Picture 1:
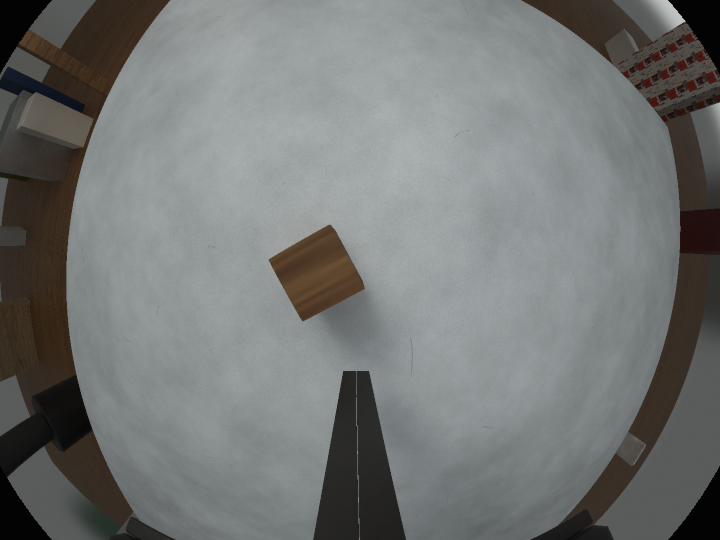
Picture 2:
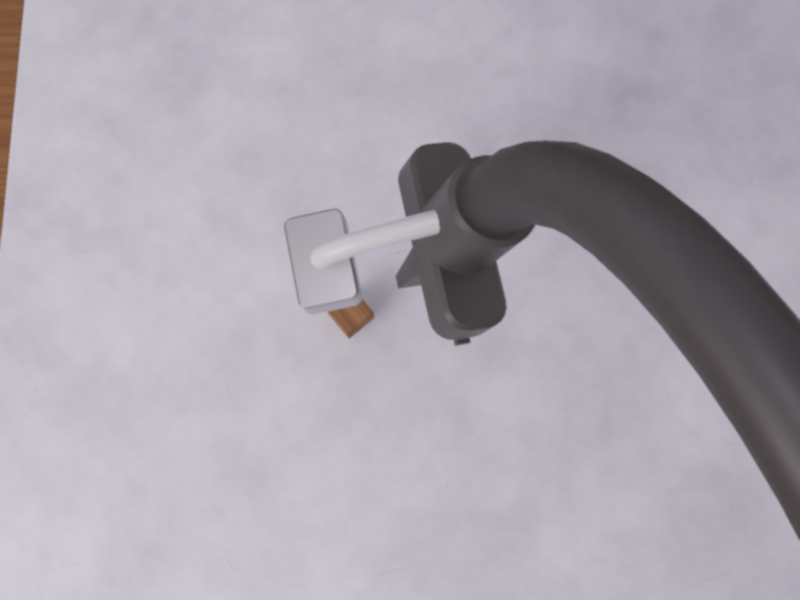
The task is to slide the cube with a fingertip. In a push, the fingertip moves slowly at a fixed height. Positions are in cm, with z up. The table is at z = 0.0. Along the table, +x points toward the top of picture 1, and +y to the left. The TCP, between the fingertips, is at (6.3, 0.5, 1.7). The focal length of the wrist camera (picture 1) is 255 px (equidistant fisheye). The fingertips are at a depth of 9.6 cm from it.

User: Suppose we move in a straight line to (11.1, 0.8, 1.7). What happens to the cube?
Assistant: It slides, and turns counterclockwise by about 50° (seen from above).

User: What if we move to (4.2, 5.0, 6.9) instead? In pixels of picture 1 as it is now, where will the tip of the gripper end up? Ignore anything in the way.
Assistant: (208, 500)

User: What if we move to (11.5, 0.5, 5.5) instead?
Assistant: (356, 252)

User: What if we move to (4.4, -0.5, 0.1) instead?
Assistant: (376, 401)
